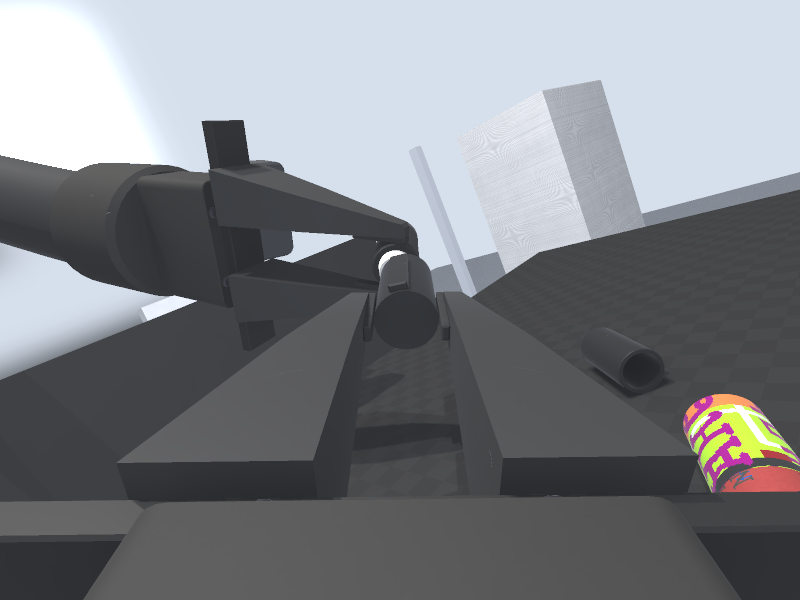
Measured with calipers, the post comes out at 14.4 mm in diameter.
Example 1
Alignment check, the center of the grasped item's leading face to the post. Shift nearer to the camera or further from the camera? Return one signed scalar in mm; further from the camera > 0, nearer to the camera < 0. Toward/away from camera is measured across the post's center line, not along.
+1
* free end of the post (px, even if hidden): (395, 277)
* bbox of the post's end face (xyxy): [390, 272, 401, 282]
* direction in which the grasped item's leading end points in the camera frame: [0.00, -0.38, 0.92]
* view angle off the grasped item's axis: 20°
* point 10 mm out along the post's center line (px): (395, 286)
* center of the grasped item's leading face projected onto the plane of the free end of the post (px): (406, 275)
